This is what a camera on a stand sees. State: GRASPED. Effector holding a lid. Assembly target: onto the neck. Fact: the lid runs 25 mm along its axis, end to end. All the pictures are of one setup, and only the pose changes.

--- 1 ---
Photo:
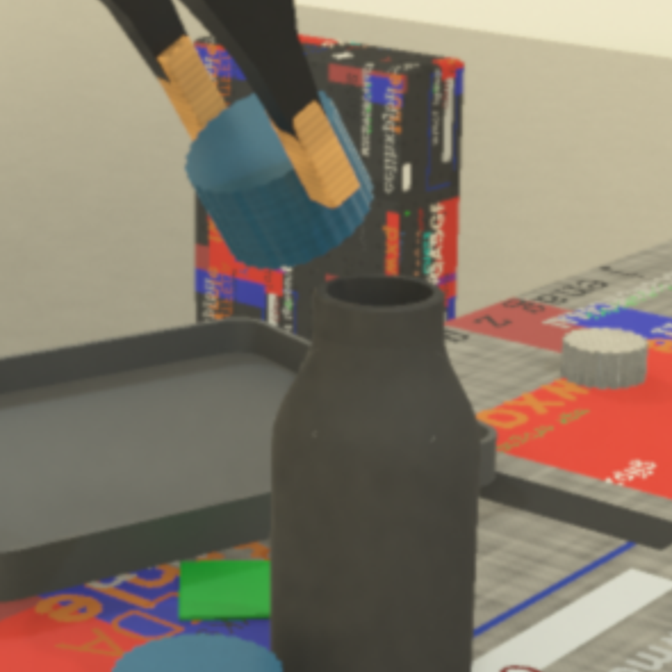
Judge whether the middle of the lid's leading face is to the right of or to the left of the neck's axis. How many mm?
Left, 19.1 mm
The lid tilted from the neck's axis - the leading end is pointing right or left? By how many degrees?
Right, 23°
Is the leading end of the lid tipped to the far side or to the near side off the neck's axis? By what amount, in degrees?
Far side, 24°
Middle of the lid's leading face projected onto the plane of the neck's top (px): (299, 257)
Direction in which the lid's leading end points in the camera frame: [0.34, 0.67, 0.66]

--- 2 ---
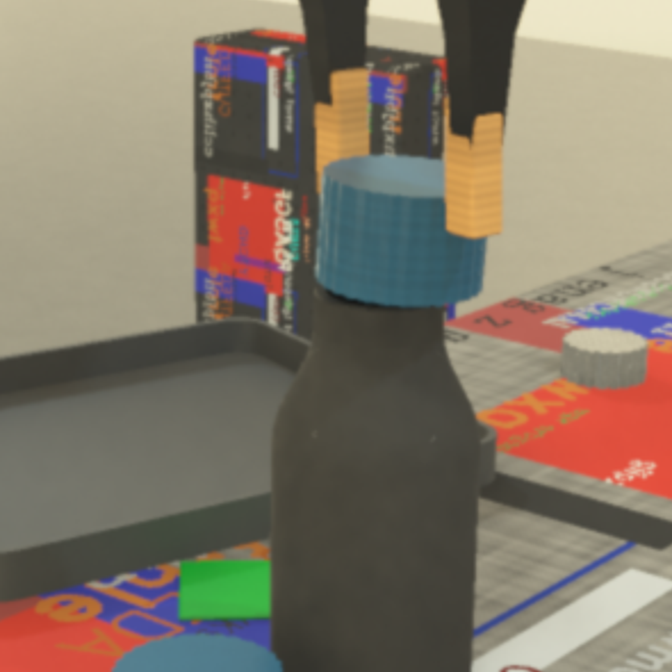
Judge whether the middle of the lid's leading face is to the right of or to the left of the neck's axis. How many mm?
Right, 4.5 mm
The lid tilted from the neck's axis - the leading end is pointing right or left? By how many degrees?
Left, 3°
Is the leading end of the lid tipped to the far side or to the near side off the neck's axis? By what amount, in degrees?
Far side, 1°
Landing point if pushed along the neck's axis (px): (398, 298)
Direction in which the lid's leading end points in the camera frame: [-0.08, 0.93, 0.35]
